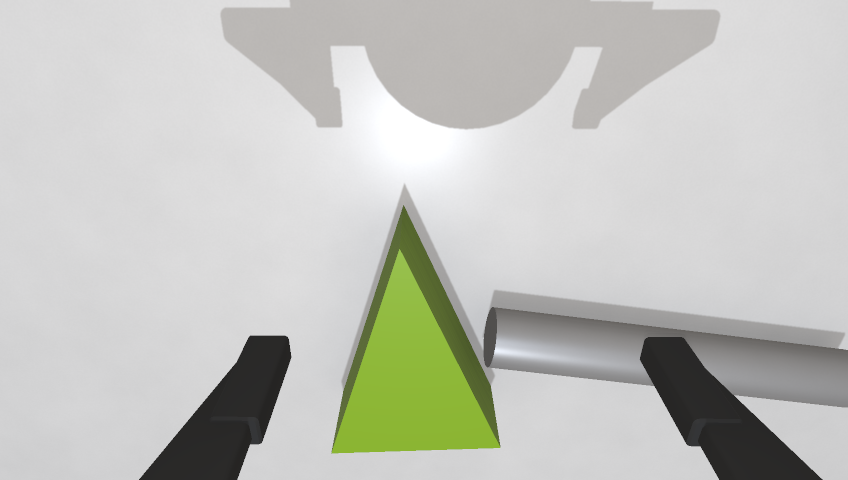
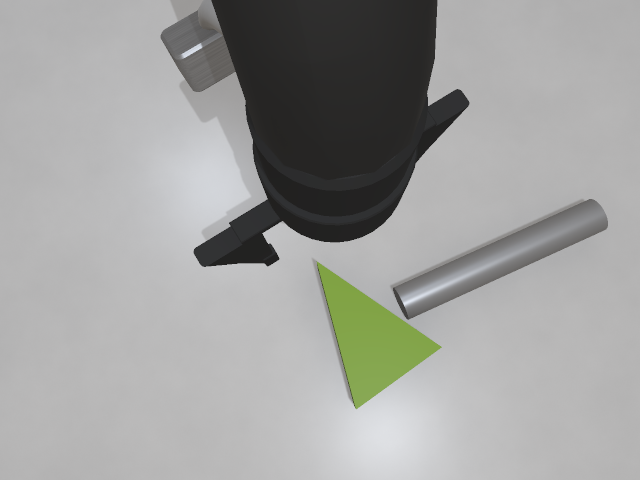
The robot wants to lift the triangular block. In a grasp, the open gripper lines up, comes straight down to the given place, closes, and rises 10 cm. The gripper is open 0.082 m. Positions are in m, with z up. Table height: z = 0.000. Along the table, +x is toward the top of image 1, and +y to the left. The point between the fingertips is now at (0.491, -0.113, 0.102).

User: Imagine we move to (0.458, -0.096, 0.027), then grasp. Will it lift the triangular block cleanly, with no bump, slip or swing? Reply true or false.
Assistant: true

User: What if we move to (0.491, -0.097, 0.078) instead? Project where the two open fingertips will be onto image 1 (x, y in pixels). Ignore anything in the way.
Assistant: (251, 290) and (550, 291)

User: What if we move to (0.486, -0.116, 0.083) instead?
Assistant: (321, 315) and (622, 317)
